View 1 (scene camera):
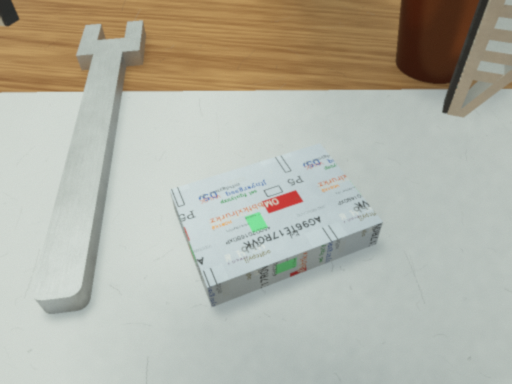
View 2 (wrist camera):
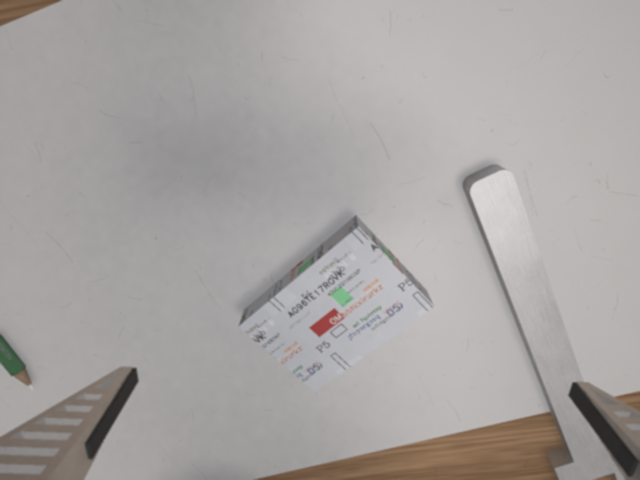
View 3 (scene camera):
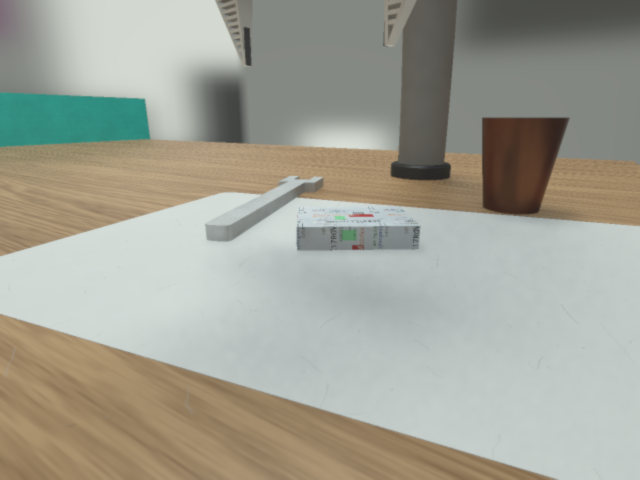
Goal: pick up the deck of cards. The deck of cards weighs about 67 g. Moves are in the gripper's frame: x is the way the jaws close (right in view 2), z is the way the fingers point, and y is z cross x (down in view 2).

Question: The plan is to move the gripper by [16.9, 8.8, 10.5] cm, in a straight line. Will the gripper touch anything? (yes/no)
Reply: no

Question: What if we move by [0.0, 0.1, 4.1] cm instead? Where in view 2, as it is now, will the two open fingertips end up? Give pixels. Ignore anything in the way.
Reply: [188, 294] and [503, 305]

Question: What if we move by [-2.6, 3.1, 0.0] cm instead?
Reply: [60, 459] and [448, 472]

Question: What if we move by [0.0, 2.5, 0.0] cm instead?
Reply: [150, 446] and [545, 459]

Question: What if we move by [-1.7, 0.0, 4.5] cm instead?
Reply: [143, 284] and [452, 295]

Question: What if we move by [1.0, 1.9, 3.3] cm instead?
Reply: [215, 353] and [531, 363]
